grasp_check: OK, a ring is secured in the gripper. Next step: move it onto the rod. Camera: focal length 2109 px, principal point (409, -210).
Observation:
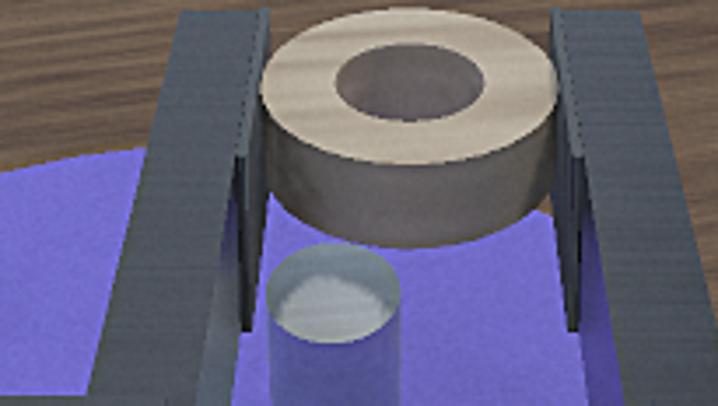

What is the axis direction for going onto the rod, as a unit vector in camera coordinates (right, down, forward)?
[0.00, 0.84, 0.54]

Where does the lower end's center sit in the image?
(409, 165)

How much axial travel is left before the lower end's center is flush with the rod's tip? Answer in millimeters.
13 mm

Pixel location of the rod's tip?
(333, 291)

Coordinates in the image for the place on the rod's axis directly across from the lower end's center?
(329, 175)

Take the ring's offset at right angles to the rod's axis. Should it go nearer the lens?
Yes

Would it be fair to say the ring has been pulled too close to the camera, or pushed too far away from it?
pushed

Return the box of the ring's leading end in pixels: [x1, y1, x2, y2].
[264, 88, 555, 251]

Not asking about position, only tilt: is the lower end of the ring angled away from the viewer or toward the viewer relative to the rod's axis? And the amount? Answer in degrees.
10° toward

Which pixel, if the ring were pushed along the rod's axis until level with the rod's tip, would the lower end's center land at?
(409, 281)

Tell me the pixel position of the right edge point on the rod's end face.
(400, 290)

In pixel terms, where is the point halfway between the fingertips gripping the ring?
(409, 85)

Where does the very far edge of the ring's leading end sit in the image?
(406, 89)

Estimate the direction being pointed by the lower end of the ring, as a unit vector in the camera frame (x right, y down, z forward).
[0.00, 0.92, 0.39]

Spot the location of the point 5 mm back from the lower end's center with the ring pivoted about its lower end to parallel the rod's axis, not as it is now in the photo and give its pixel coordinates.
(409, 116)

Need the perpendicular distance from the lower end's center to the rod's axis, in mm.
6
